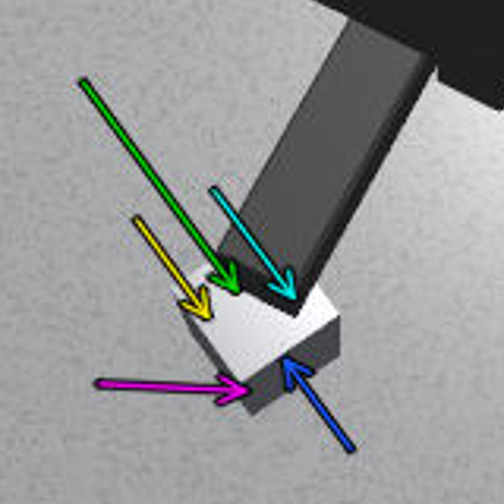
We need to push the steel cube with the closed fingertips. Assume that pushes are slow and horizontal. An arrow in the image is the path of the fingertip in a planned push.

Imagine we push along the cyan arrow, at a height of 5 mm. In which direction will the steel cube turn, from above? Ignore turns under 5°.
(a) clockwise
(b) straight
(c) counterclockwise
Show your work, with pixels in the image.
The push goes from (213, 190) to (293, 297).
In the image, it goes mostly down.
The center of mass is at (260, 323). Projected to the push's height, it's at (262, 334).
The push's line passes right of the center of mass.
Pushing down, right of the center of mass, turns it clockwise.
Answer: a
